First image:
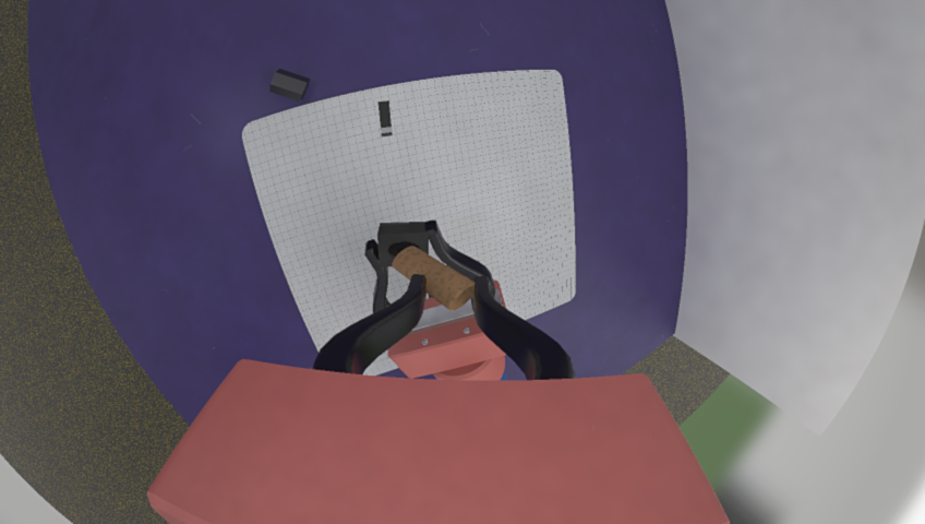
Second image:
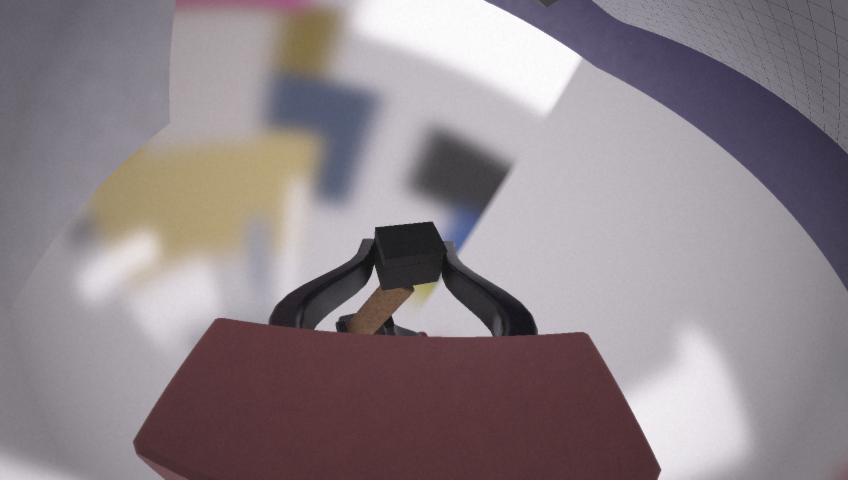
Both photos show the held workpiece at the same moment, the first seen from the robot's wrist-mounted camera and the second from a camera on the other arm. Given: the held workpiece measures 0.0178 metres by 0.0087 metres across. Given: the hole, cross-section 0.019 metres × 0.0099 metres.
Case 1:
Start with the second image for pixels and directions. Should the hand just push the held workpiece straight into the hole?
No. Swing the held workpiece's rear end 26° right and 15° to the far side, pivoting on its tip. Roll it 28° clockwise, as seen from its rear end. Then guide it straight in.
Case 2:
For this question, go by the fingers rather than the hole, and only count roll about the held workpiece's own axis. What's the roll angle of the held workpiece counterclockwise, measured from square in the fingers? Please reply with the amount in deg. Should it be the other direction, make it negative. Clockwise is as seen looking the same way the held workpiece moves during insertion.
+27
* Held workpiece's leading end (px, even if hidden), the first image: [403, 256]
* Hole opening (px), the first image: [403, 250]
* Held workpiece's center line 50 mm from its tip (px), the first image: [457, 292]
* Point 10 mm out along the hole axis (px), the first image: [403, 256]
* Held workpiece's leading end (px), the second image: [402, 282]
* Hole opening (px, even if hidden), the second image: [404, 270]
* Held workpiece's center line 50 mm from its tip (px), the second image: [360, 328]
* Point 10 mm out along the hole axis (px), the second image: [402, 281]
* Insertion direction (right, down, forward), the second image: [0.16, -0.70, -0.69]
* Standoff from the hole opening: 10.5 mm
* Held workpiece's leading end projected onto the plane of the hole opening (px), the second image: [404, 270]
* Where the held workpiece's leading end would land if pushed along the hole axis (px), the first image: [403, 250]
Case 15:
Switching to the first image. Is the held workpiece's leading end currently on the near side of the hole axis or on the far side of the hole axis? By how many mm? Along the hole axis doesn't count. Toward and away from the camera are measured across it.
Near side, 0.1 mm
